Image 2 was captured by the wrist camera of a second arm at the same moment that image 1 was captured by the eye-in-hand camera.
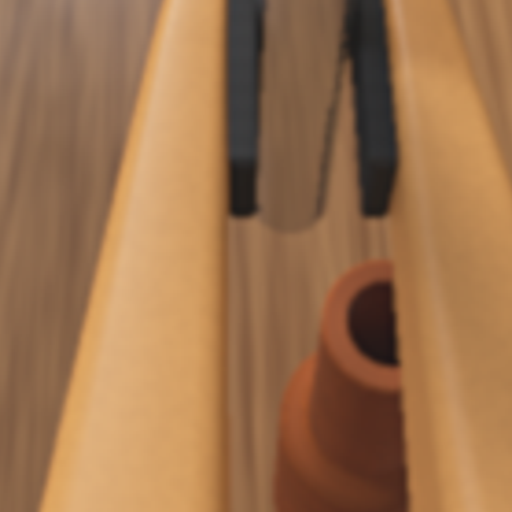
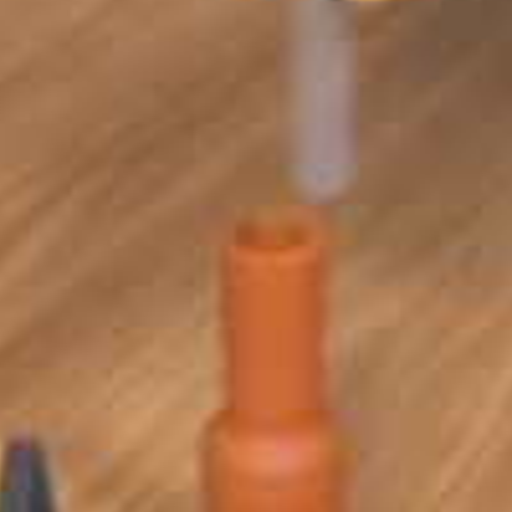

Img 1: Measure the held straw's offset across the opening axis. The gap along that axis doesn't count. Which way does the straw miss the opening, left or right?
left

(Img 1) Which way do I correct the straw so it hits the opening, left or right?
right

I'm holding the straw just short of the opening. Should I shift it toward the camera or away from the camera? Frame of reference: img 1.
I should shift it toward the camera.
